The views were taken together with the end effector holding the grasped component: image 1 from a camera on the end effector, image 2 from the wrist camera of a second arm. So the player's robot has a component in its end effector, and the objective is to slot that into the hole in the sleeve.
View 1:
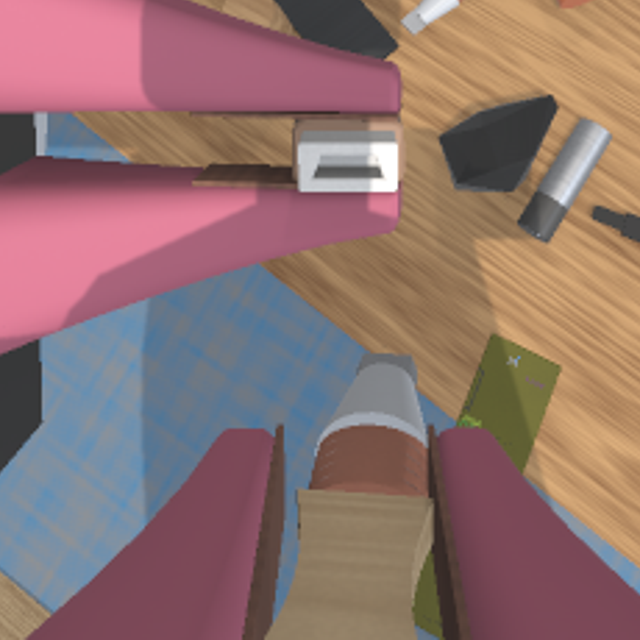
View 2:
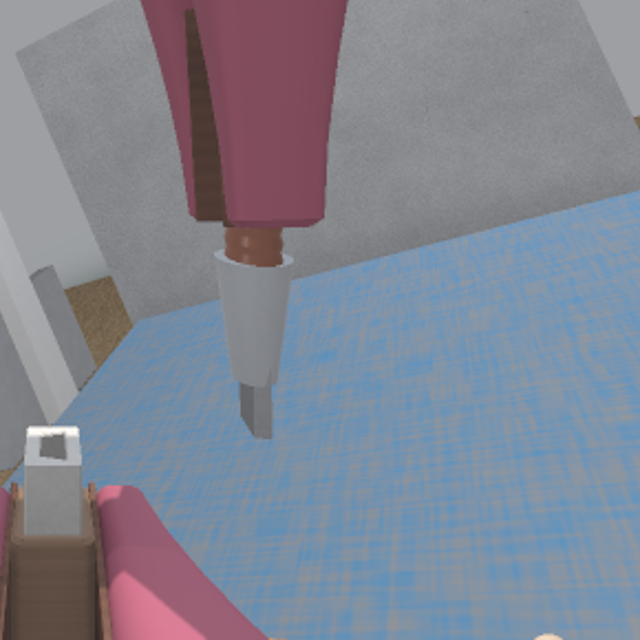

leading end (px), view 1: (387, 360)
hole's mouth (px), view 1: (347, 167)
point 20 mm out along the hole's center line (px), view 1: (347, 210)
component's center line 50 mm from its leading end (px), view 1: (348, 621)
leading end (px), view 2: (254, 426)
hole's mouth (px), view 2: (52, 444)
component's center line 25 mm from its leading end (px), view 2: (253, 249)
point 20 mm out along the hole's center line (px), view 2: (52, 291)
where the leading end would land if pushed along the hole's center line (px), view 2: (254, 430)
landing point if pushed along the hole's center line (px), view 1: (387, 358)

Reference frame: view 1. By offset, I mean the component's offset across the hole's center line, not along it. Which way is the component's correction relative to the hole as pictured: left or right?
Left

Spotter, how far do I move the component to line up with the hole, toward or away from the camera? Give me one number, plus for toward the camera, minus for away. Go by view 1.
+29 mm

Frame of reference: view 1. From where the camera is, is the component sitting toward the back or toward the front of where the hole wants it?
back

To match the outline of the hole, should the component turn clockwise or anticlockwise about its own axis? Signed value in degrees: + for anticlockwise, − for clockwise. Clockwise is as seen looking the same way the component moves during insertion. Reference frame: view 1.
0

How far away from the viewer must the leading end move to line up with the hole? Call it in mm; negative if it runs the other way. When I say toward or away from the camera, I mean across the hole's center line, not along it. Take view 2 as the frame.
-10
